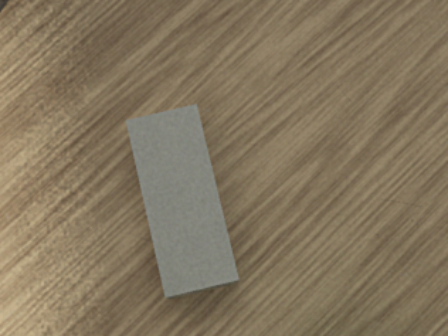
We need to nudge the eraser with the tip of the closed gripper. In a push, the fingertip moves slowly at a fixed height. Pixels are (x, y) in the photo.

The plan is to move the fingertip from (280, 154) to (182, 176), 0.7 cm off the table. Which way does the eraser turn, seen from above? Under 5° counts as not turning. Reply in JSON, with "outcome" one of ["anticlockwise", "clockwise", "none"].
{"outcome": "anticlockwise"}
